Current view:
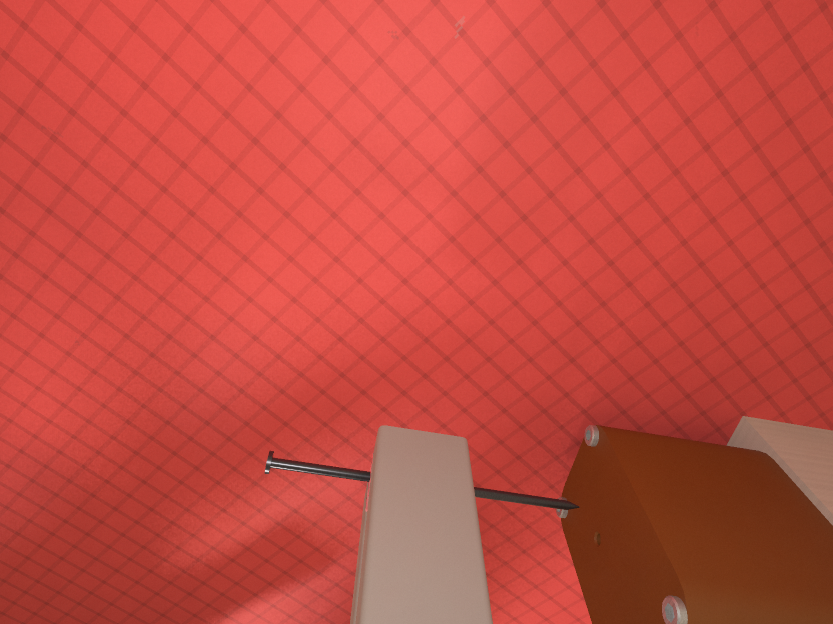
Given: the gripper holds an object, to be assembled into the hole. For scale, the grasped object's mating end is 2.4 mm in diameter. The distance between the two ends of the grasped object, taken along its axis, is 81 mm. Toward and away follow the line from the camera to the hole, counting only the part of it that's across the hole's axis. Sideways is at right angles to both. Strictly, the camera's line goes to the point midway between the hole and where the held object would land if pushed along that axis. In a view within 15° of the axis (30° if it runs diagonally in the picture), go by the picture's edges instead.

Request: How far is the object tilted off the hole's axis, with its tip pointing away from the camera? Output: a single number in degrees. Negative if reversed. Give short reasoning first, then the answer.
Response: If it were straight, the object would be seen about 66° from end-on
It's seen about 61° from end-on
Its back end leans 66 - 61 = 5° toward the camera, so its tip points away from the camera
=> 5
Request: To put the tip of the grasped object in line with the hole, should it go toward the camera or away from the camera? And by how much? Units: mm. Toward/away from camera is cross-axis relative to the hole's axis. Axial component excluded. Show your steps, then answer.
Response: Tip at [578, 507], hole at [597, 539]
Gap along the axis ≈ 14.0 mm
Pushed straight in, it lands at [629, 514]
Its miss has a component of 33.4 px toward the camera
Scale that way ≈ 1.77 px/mm
Offset = 33.4 / 1.77 = 18.9 mm
=> 18.9 mm away
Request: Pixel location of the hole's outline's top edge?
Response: [597, 533]
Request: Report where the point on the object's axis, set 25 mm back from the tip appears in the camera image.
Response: [488, 494]
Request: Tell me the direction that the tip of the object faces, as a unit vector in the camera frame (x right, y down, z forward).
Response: [0.97, 0.20, 0.16]
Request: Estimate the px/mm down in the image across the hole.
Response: 3.8
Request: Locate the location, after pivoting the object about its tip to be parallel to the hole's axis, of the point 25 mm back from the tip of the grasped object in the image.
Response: [486, 493]
